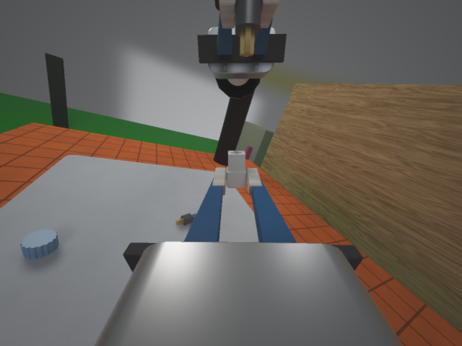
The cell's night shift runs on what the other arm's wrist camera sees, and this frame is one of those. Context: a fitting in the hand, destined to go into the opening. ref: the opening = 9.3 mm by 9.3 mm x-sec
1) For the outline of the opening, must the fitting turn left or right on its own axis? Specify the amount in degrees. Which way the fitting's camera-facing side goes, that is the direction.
Unclear from this view: probably between 20° left and 16° right. A closer look or another angle would help.
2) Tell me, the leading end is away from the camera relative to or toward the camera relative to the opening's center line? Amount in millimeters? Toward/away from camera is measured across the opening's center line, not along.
Unclear from this view: probably between 12.0 mm toward and 4.0 mm away. I'd look again from closer, or from another side.
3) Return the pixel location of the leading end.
(246, 54)
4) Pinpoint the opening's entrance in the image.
(236, 152)
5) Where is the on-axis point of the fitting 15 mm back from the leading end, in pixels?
(247, 26)
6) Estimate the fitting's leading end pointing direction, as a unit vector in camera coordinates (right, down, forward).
[0.00, 0.93, 0.36]
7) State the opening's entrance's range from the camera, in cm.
13.4 cm
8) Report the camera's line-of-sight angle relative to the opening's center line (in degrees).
77
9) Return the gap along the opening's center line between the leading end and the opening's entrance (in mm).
67.0
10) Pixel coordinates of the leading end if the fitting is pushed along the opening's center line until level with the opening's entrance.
(243, 154)
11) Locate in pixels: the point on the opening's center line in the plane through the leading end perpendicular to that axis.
(238, 57)
